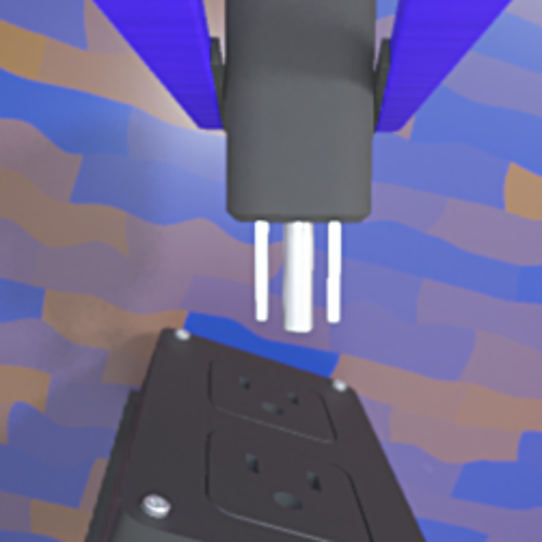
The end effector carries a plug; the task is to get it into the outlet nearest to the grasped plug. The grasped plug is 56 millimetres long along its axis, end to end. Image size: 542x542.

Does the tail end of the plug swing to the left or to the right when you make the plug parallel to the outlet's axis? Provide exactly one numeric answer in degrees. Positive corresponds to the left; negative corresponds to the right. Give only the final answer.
-20

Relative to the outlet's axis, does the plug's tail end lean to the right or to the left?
Left

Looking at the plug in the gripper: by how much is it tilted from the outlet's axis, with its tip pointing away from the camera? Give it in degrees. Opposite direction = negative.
-1

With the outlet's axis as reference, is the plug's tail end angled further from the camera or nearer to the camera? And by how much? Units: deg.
1° further

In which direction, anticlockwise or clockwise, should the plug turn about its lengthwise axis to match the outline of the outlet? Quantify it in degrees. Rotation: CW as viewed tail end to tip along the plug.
7° anticlockwise

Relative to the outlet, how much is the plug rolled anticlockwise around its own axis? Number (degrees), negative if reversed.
-7
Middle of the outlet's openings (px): [285, 485]
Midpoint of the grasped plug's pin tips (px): [297, 324]
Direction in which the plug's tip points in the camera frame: [-0.01, 0.98, 0.19]
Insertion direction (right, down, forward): [-0.35, 0.91, 0.23]
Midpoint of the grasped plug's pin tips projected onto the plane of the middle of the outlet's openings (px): [240, 471]
